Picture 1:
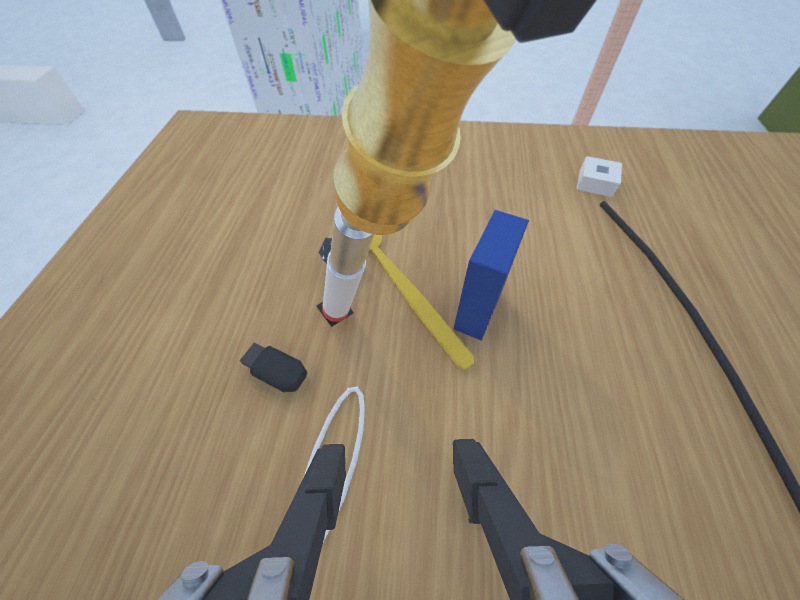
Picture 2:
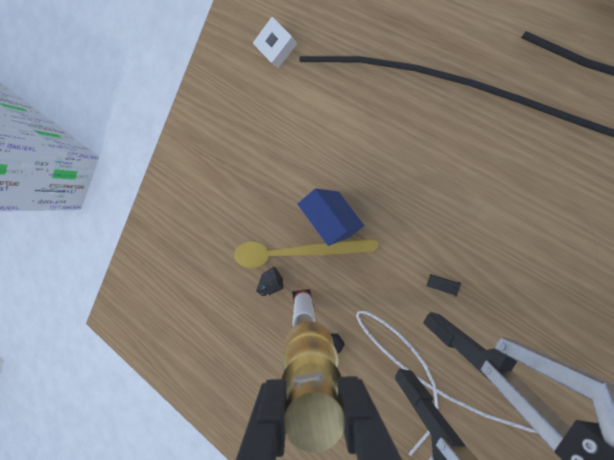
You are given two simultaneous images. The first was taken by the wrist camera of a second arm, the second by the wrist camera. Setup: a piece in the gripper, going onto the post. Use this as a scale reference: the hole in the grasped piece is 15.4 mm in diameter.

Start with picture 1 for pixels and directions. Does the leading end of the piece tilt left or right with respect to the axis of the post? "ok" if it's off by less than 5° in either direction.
ok
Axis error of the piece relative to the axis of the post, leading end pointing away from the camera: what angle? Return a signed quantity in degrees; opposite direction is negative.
-1
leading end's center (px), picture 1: x=376, y=198
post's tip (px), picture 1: x=357, y=215
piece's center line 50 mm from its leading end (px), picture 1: x=430, y=46
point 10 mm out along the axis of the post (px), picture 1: x=361, y=200
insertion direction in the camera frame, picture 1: [-0.20, 0.29, 0.94]
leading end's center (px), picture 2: x=308, y=341
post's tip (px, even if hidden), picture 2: x=304, y=341
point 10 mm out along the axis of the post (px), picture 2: x=305, y=347
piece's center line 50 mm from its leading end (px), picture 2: x=311, y=377
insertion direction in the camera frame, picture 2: [-0.01, -0.03, 1.00]
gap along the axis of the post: 12.2 mm
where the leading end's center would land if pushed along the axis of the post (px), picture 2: x=308, y=335
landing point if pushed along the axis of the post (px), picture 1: x=370, y=218
